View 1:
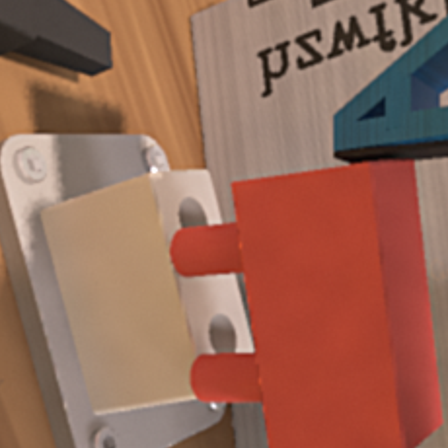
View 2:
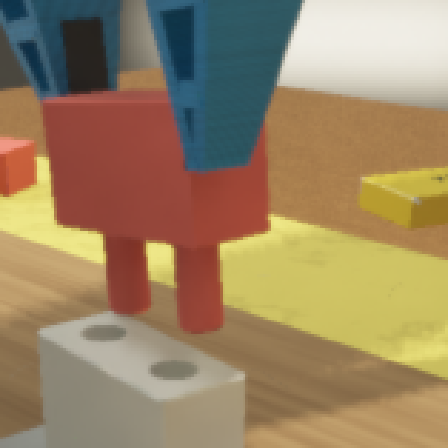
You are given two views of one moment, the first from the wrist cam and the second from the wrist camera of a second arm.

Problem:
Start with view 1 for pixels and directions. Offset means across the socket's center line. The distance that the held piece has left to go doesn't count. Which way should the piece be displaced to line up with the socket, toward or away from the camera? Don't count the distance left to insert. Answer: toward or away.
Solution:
away
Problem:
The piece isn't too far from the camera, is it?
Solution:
No, it isn't.
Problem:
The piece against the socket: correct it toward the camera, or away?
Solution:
away
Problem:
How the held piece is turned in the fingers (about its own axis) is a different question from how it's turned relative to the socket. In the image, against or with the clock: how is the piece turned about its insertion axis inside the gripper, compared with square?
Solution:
against the clock
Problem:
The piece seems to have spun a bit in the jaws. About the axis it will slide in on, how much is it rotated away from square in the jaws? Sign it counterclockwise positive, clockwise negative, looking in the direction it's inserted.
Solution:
12°
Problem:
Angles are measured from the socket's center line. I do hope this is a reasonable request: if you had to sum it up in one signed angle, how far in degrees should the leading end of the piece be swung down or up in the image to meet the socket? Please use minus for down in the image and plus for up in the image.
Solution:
-8°
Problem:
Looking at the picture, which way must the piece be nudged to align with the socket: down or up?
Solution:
Up
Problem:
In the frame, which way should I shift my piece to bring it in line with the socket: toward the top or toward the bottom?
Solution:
top
